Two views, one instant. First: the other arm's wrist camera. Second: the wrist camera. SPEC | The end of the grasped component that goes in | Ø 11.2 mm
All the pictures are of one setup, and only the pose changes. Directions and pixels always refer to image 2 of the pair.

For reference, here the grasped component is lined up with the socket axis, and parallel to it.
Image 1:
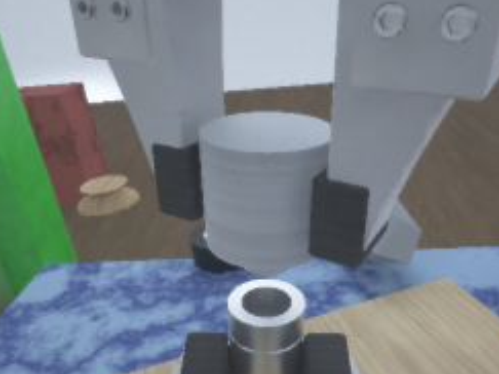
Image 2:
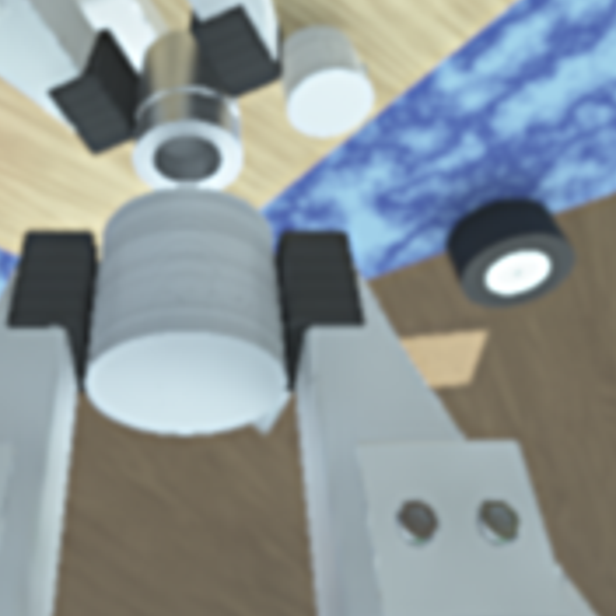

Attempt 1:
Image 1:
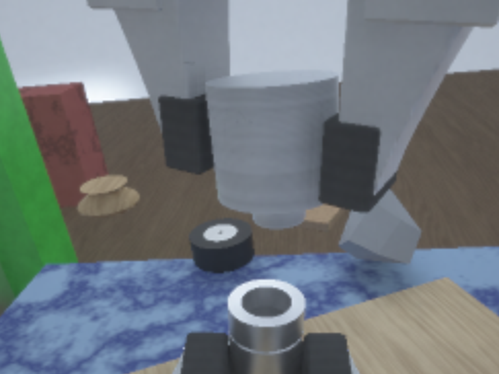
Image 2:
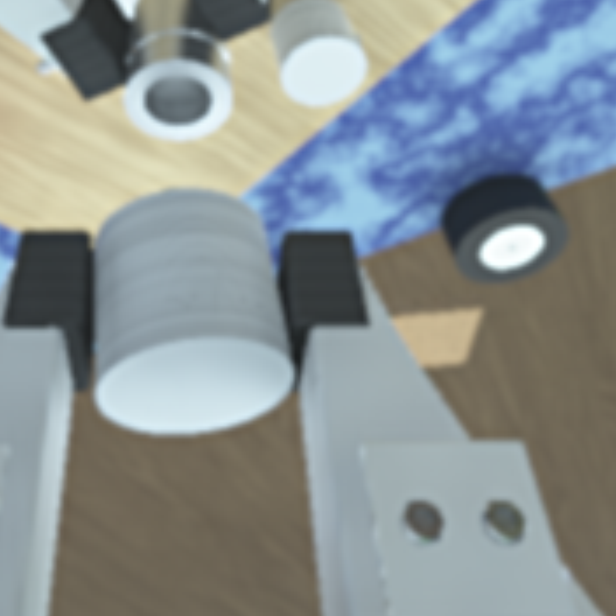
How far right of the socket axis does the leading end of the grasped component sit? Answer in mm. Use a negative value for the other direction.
0.1
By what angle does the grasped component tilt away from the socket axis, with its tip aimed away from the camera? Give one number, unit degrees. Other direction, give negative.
-2
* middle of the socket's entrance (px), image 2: [178, 101]

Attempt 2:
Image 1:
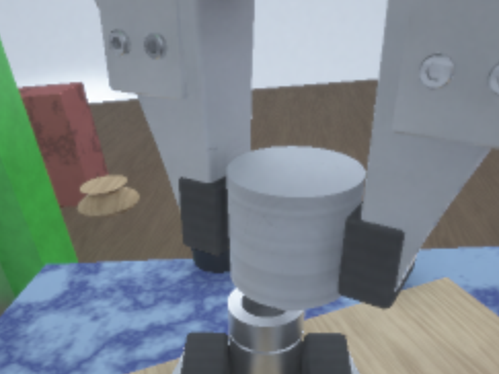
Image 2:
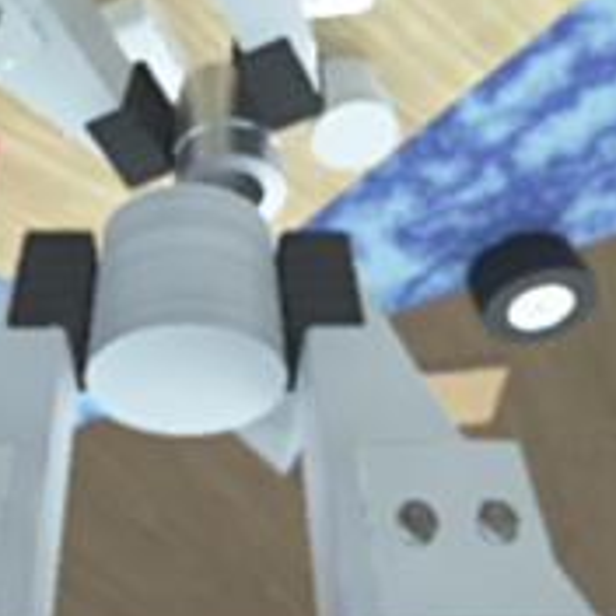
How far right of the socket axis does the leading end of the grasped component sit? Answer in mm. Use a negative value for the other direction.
-6.4
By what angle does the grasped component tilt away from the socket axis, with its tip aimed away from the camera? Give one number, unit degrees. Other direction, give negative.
0
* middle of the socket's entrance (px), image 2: [229, 194]

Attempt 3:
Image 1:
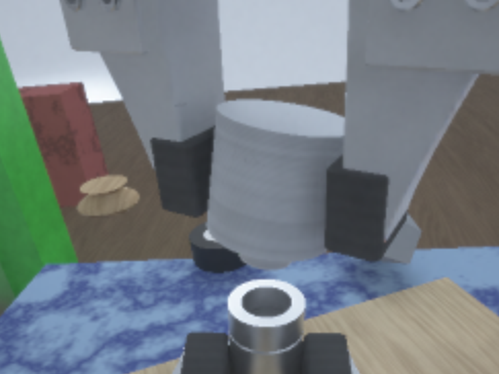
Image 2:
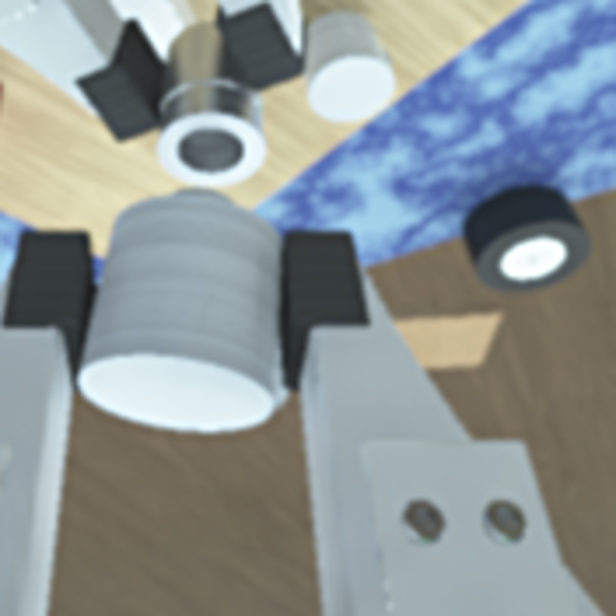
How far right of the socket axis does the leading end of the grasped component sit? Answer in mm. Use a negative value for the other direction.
-1.2
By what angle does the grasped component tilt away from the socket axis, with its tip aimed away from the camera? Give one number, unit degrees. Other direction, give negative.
-6
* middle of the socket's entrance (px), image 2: [210, 151]

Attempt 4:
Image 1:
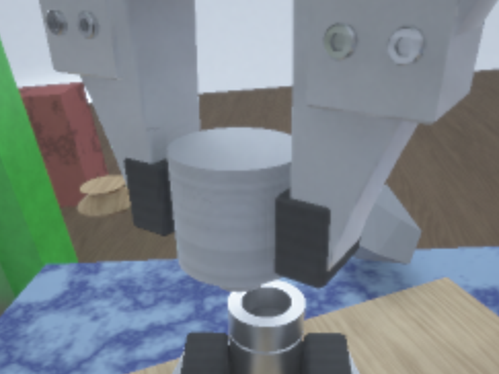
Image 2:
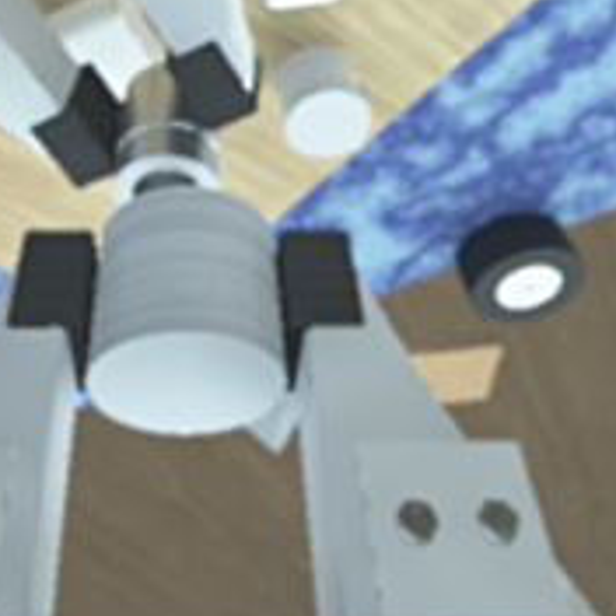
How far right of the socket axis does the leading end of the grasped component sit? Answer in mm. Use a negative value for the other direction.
3.2
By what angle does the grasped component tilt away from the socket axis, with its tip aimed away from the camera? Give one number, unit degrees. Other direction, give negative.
-1
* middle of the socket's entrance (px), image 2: [167, 193]

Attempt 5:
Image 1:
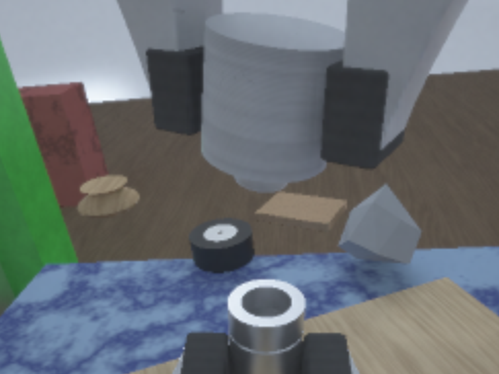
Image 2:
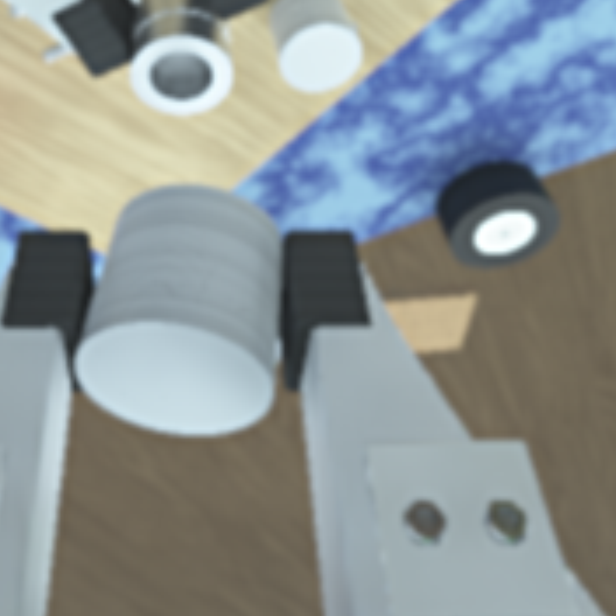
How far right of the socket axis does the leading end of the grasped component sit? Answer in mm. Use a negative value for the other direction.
3.6
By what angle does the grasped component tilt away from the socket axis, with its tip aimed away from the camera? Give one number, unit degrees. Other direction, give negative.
2
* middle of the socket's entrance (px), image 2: [181, 76]
